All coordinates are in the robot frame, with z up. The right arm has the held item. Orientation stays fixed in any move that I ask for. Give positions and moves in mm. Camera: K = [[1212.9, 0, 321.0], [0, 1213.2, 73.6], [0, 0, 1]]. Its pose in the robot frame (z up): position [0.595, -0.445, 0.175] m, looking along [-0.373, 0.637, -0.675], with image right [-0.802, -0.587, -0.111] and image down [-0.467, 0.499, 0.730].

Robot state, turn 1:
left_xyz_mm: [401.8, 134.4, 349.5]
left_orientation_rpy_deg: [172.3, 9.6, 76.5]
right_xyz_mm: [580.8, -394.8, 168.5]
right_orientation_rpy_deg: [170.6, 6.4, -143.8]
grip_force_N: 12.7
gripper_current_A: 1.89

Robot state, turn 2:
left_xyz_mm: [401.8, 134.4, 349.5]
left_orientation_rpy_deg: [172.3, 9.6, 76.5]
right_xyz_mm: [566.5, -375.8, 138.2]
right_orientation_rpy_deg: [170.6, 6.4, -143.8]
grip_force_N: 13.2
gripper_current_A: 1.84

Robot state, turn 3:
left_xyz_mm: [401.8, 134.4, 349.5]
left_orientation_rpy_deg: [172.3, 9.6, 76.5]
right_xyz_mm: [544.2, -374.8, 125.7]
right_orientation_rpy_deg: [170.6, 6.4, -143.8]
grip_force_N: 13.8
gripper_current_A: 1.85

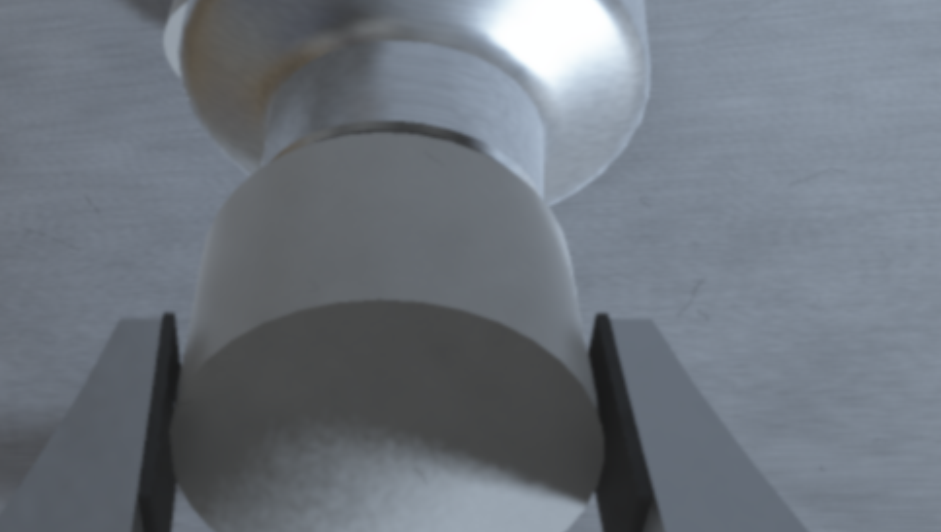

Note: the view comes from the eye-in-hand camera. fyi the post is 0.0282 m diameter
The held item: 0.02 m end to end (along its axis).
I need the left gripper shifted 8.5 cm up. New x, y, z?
[401.8, 134.4, 434.5]
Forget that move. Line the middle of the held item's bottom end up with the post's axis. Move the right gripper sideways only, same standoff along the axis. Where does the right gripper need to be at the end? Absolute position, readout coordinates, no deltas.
[540.6, -371.0, 125.7]
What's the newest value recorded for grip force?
13.8 N
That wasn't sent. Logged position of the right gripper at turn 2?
[566.5, -375.8, 138.2]
